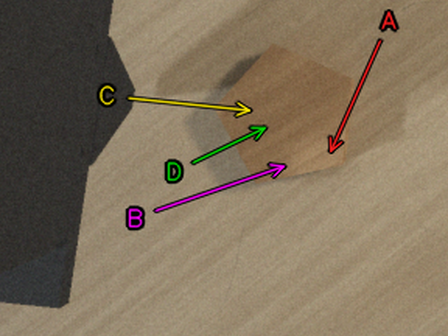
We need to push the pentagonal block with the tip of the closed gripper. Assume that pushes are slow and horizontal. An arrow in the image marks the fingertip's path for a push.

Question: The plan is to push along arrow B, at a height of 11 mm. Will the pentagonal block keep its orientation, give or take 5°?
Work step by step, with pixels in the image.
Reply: The push goes from [155, 210] to [283, 166].
In the image, it goes mostly right.
The center of mass is at [290, 114].
The push's line passes below the center of mass.
Pushing right, below the center of mass, turns it counterclockwise.
Answer: No.
